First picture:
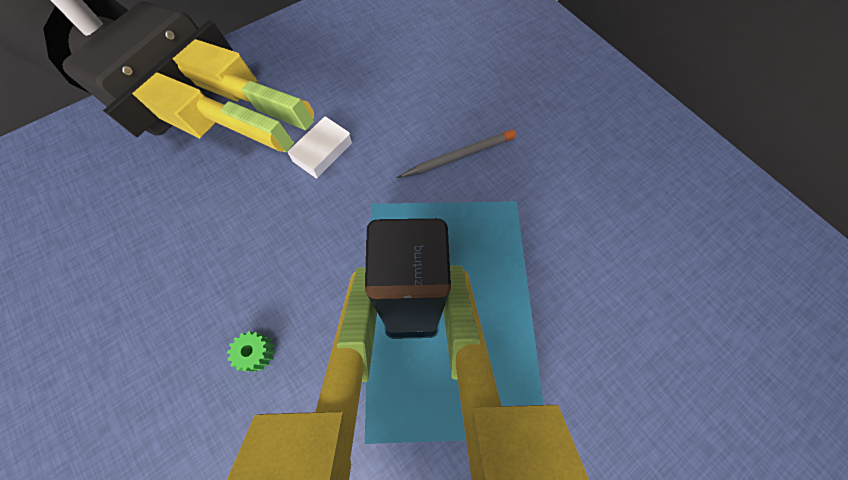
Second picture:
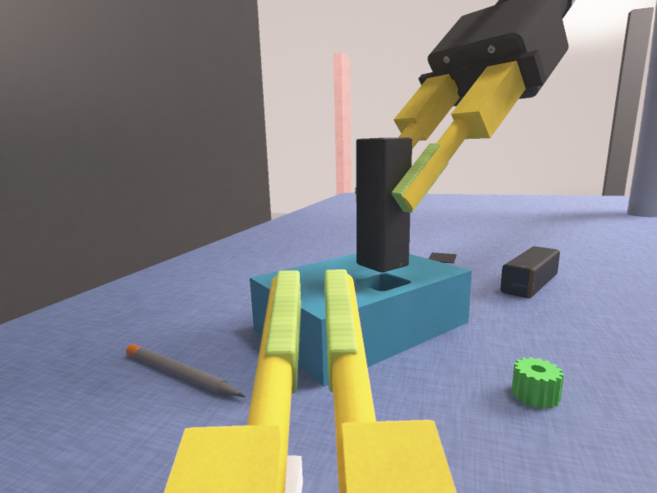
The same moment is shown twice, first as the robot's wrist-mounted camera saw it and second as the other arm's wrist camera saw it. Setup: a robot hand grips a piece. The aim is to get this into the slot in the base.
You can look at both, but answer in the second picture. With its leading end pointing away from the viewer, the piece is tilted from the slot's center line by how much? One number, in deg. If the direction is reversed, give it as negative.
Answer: 0

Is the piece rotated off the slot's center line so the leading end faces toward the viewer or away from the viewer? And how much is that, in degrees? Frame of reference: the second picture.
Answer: 0 degrees

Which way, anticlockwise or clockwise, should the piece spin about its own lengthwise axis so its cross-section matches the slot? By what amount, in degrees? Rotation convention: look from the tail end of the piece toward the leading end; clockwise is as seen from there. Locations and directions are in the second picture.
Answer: 0 degrees
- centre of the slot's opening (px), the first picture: (411, 310)
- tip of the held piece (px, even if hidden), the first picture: (411, 306)
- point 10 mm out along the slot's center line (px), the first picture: (411, 307)
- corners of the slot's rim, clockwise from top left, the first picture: (386, 286), (436, 285), (438, 336), (386, 337)
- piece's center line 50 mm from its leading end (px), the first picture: (409, 279)
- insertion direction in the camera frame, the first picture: [-0.02, 0.36, 0.93]
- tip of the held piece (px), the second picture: (382, 264)
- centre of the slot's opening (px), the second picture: (382, 281)
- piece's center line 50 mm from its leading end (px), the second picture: (383, 185)
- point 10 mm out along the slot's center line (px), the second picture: (382, 266)
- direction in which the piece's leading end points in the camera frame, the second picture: [0.02, 0.97, 0.25]
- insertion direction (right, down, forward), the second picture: [0.03, 0.97, 0.25]
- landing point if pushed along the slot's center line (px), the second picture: (382, 281)
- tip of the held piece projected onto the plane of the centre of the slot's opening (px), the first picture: (411, 310)
